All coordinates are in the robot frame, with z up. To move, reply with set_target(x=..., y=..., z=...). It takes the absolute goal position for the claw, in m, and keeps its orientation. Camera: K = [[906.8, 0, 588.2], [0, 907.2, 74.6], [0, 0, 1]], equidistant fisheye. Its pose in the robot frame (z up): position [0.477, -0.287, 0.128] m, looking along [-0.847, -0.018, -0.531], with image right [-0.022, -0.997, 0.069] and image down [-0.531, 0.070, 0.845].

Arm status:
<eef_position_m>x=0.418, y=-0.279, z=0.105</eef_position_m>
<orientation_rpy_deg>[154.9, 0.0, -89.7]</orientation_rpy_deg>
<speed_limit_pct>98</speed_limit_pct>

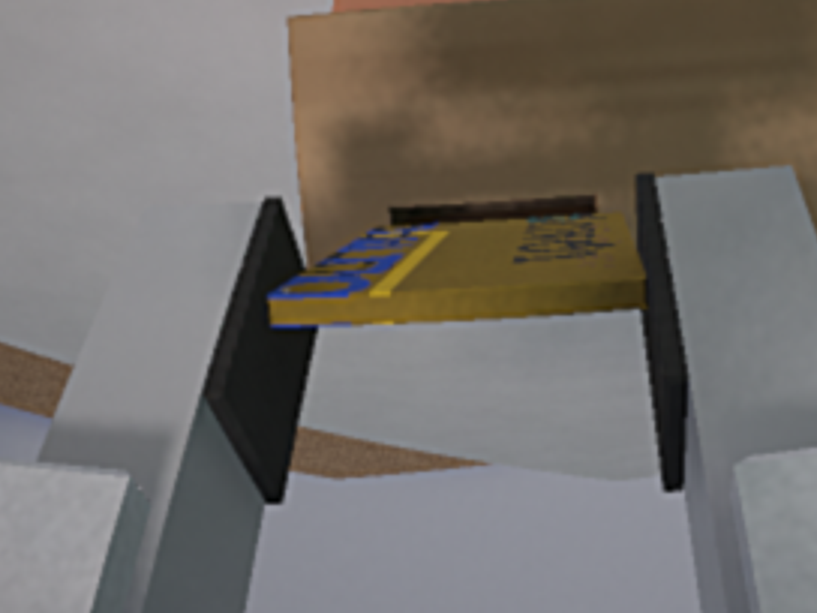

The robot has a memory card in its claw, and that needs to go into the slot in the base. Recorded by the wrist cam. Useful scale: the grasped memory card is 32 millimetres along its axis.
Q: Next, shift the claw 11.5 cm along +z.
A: set_target(x=0.418, y=-0.279, z=0.220)
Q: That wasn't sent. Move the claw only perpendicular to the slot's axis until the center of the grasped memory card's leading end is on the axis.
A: set_target(x=0.418, y=-0.277, z=0.106)
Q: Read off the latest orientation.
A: [154.9, 0.0, -89.7]
